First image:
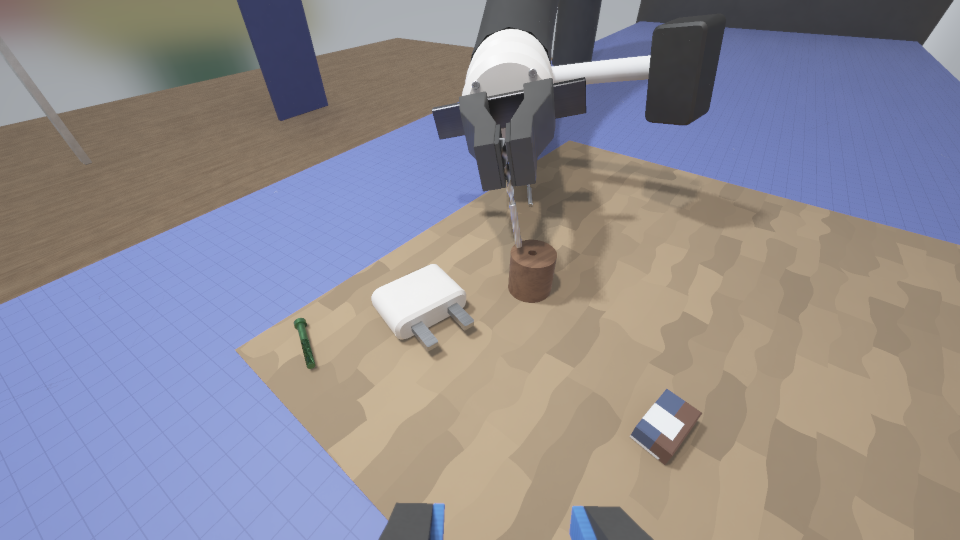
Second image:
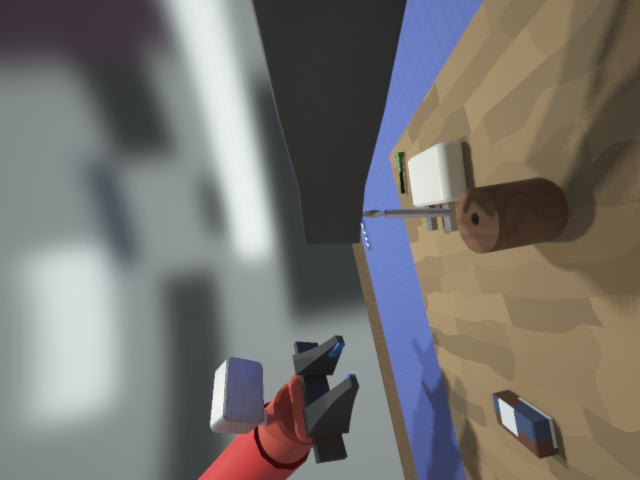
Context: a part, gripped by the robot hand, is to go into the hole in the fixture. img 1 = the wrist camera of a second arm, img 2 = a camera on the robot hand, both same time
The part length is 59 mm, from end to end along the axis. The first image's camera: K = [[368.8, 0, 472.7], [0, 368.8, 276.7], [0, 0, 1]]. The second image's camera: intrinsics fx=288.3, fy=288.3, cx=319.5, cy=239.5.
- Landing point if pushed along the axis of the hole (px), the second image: (462, 210)
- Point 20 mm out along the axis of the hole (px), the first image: (536, 222)
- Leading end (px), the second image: (450, 212)
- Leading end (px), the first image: (519, 246)
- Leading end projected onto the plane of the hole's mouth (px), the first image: (518, 254)
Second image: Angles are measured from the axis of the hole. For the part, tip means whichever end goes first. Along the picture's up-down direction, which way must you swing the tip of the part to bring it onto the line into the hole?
Upward
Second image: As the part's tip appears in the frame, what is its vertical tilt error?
Tip tilted down
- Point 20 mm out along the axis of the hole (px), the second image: (425, 227)
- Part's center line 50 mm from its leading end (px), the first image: (505, 158)
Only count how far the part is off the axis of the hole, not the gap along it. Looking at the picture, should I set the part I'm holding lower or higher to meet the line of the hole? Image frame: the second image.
lower
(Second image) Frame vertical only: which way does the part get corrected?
Toward the bottom
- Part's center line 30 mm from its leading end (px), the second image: (376, 213)
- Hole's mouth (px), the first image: (532, 252)
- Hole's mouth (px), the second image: (474, 219)
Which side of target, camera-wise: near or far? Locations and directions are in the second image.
Far.
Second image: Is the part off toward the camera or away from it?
away
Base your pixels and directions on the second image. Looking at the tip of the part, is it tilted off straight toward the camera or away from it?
Toward
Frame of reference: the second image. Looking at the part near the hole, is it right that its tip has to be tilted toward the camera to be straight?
No
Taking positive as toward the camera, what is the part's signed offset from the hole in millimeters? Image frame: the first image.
+2.7 mm
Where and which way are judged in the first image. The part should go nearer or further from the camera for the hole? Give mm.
Further, 2.7 mm.
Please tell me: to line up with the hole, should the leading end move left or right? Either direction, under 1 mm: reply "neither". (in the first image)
Right
